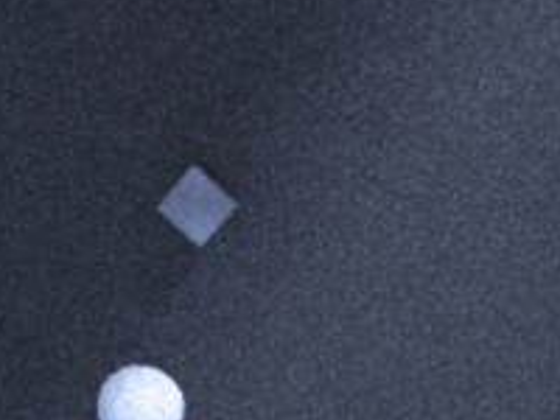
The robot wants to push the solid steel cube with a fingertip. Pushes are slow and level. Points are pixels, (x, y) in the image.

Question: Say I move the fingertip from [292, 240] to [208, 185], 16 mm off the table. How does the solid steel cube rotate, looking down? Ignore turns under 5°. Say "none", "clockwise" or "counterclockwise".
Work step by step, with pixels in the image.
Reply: In the image, it goes mostly left.
The center of mass is at [200, 202].
The push's line passes above the center of mass.
Pushing left, above the center of mass, turns it counterclockwise.
Answer: counterclockwise
